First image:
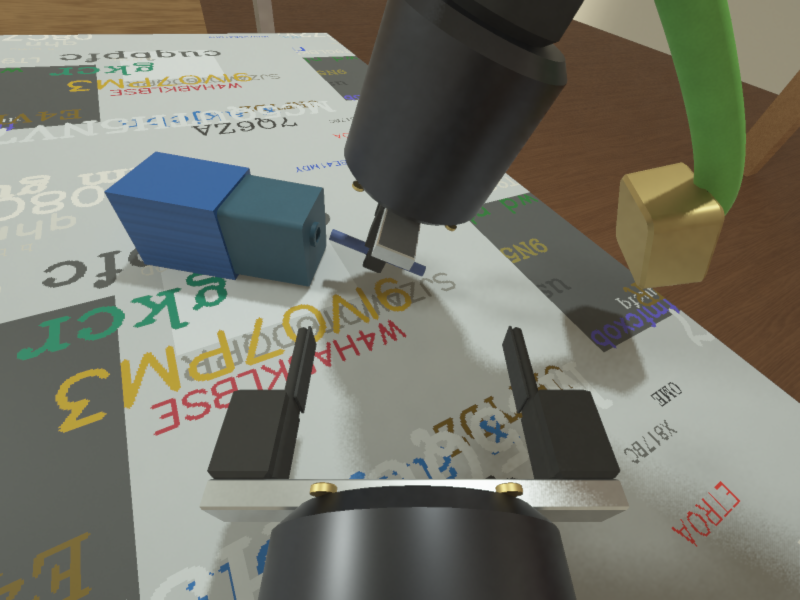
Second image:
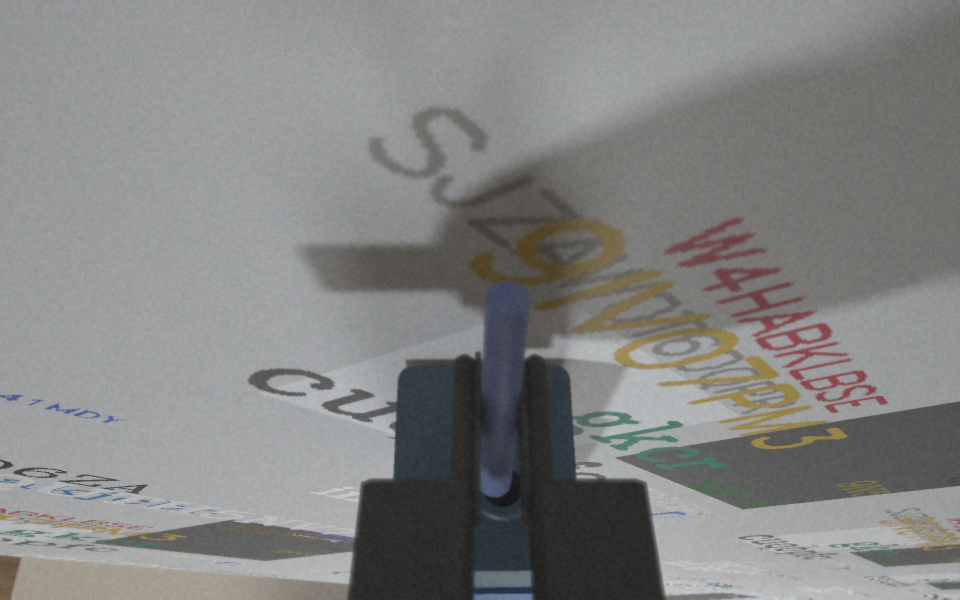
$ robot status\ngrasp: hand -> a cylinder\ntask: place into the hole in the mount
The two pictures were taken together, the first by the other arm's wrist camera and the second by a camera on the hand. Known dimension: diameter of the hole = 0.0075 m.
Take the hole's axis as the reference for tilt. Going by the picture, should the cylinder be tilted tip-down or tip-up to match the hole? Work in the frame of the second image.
tip-up

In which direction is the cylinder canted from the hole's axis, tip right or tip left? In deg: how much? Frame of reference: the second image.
1.0° left

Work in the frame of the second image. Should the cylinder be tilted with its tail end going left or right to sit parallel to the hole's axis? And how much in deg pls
1.0° left

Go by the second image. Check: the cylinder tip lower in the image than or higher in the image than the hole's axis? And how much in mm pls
0.5 mm lower

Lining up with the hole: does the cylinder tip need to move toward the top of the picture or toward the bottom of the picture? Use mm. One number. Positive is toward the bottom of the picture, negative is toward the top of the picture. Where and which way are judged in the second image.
-0.5
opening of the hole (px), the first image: (318, 234)
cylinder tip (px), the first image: (330, 234)
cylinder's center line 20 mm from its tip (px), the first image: (369, 249)
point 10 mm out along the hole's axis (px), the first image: (338, 238)
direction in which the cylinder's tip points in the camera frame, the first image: [-0.92, -0.35, -0.17]
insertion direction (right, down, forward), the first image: [-0.98, -0.17, 0.01]
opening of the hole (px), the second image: (502, 486)
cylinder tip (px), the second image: (494, 481)
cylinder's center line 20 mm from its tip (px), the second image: (498, 422)
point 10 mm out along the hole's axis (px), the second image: (504, 474)
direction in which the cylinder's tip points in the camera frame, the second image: [-0.02, 0.65, 0.76]
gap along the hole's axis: 5.9 mm
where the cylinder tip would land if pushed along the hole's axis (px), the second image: (494, 488)
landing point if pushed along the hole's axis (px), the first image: (318, 232)
